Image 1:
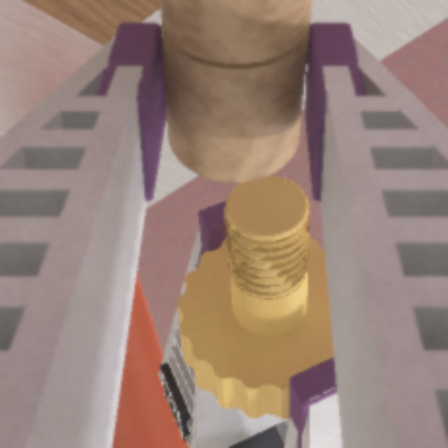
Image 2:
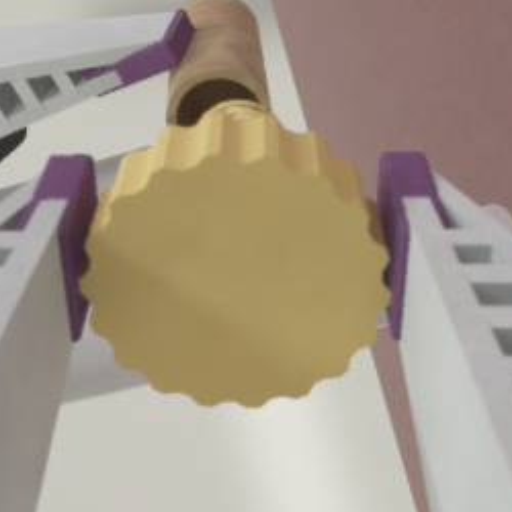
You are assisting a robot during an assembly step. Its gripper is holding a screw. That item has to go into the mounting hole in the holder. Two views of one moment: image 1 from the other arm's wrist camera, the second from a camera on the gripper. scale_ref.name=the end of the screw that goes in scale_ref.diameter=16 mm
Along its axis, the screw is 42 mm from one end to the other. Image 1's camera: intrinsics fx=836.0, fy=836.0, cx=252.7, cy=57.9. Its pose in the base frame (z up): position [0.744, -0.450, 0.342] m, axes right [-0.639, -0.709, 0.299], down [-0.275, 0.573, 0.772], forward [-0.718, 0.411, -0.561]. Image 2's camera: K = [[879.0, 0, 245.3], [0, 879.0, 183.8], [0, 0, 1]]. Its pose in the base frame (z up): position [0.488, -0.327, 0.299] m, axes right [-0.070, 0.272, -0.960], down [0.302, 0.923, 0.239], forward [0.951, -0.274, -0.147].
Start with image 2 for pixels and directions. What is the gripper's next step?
Swing the screw's tail end 3.0° right and 2.3° away from the camera, pivoting on its tip. Shift the screw 3.4 mm left and 8.3 mm away from the camera. Then push it straight in.
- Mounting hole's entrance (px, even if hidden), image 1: (233, 131)
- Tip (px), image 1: (267, 204)
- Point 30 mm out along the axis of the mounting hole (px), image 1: (231, 246)
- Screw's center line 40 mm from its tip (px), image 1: (270, 328)
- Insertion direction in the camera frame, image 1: [0.03, -0.75, -0.66]
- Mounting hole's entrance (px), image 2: (219, 118)
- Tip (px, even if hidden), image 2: (239, 141)
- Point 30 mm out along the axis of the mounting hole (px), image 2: (223, 199)
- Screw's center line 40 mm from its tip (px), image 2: (235, 282)
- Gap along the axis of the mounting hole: 25.6 mm
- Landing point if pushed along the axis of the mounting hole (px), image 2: (234, 77)
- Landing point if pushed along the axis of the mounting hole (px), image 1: (273, 104)

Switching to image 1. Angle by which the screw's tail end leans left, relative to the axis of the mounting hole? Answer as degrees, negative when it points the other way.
-3.3

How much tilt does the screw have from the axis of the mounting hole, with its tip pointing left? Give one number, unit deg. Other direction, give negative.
3.3
